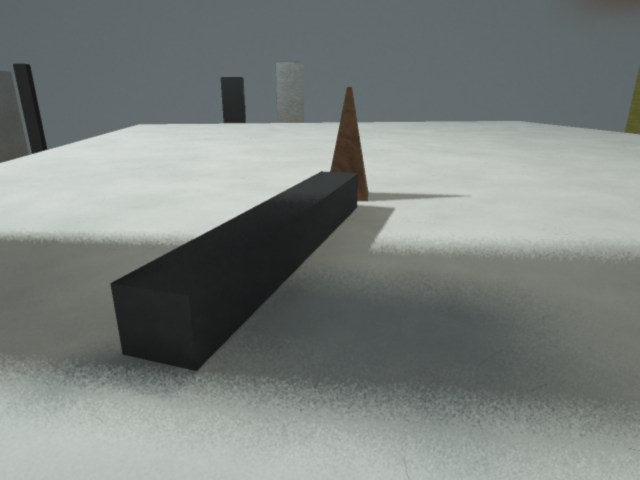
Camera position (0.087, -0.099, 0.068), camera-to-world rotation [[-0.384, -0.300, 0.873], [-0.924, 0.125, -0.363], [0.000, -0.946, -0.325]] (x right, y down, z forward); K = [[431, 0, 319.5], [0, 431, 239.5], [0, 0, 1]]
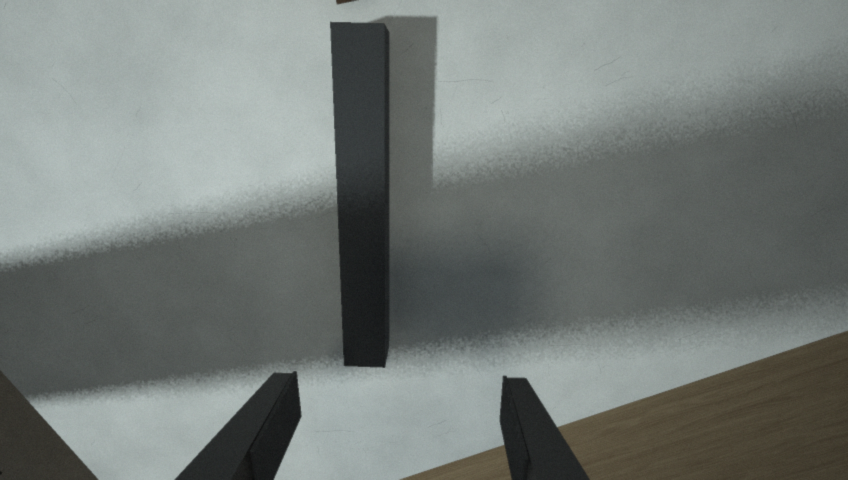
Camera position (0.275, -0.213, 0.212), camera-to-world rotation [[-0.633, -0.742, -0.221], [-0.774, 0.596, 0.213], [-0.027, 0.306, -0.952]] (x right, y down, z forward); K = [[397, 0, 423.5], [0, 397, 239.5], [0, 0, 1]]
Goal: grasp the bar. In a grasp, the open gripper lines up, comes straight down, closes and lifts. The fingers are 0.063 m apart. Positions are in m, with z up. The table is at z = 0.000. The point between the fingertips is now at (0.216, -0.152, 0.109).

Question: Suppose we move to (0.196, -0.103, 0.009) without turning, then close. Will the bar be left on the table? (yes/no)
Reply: no

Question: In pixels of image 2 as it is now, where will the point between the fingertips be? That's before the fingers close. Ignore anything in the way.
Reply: (374, 346)

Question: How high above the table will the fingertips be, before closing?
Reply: 0.009 m

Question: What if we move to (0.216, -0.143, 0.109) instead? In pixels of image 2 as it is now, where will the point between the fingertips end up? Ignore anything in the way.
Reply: (378, 410)
